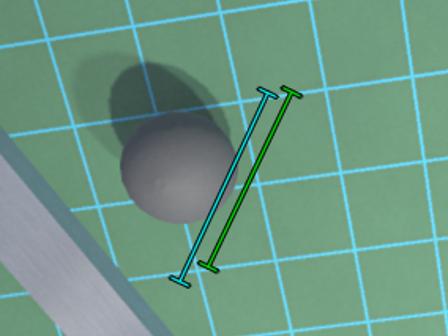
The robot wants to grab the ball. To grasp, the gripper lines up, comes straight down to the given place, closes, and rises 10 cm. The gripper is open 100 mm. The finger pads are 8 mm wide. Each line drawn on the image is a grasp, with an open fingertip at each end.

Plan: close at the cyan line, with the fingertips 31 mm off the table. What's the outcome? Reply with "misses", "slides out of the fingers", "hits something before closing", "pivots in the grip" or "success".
slides out of the fingers
